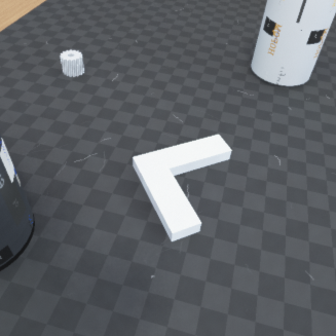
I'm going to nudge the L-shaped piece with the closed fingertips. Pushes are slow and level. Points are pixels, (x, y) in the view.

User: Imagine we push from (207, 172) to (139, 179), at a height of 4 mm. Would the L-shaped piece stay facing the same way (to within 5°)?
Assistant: Yes.
